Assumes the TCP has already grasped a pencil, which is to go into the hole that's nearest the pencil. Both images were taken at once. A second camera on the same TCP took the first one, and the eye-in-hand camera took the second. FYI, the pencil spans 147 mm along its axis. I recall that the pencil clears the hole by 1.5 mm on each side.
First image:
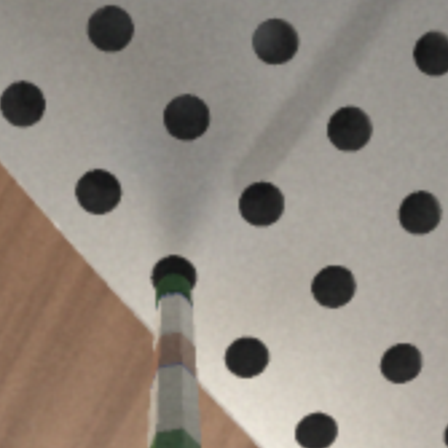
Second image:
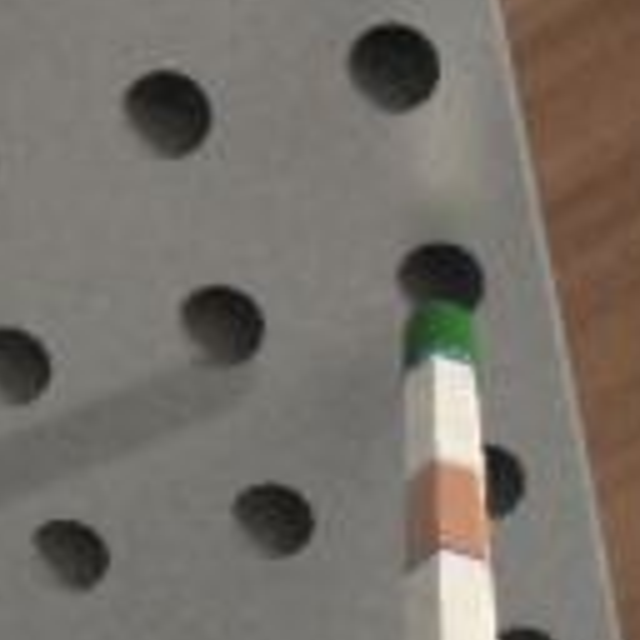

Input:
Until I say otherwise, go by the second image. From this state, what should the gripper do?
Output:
It's lined up and straight, so guide it straight in.
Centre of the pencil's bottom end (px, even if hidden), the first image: (173, 289)
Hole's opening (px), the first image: (173, 277)
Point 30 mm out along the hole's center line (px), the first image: (173, 314)
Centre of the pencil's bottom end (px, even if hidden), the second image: (438, 330)
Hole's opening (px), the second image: (439, 284)
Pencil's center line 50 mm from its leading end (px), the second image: (446, 538)
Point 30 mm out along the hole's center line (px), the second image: (444, 385)
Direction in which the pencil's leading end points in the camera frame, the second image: [0.00, -0.32, 0.95]
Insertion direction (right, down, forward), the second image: [0.00, -0.32, 0.95]
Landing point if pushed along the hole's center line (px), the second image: (437, 288)
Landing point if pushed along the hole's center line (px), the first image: (173, 274)
